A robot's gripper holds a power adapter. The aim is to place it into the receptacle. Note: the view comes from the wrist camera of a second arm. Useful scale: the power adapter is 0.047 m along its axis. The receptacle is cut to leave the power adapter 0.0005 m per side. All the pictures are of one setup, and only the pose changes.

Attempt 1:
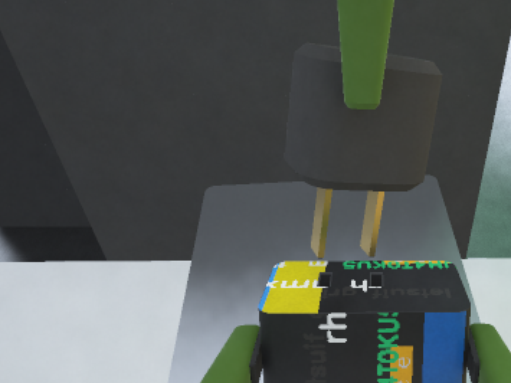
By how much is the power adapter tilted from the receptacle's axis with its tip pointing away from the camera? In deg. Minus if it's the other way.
0
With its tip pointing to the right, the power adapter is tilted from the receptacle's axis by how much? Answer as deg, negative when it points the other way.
-8
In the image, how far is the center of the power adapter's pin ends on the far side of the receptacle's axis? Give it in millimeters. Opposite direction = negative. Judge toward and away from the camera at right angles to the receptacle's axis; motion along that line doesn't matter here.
-0.5
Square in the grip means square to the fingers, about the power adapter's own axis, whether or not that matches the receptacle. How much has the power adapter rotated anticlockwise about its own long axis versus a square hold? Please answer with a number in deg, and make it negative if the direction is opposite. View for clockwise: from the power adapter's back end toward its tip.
20
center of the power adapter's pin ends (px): (342, 253)
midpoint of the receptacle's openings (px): (350, 279)
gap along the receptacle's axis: 7.2 mm

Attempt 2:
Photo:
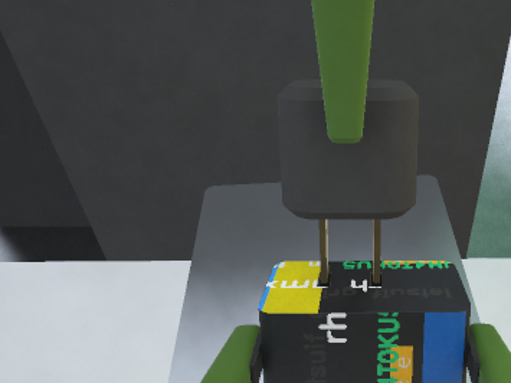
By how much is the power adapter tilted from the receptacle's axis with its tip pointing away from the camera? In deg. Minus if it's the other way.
0
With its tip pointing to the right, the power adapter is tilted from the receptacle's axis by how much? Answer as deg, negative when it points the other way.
0
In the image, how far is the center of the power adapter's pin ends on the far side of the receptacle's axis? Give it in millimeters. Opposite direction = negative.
0.0
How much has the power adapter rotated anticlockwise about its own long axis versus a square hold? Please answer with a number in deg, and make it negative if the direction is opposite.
0
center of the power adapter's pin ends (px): (350, 278)
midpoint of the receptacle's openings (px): (350, 279)
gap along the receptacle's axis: 0.1 mm

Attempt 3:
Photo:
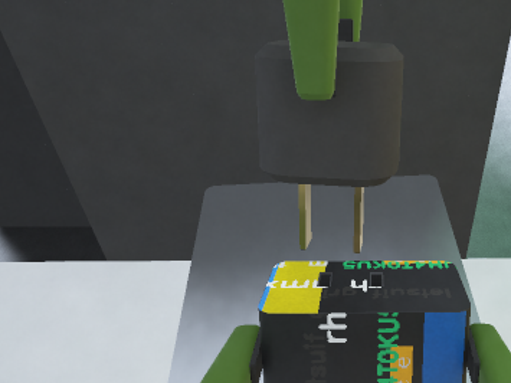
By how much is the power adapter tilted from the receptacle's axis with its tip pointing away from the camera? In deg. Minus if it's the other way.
3
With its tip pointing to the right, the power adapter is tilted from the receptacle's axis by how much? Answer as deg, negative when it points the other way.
-1
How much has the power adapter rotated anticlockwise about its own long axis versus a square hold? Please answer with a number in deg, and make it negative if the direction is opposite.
0
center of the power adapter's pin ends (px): (331, 246)
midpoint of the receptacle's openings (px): (350, 279)
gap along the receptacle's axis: 8.5 mm
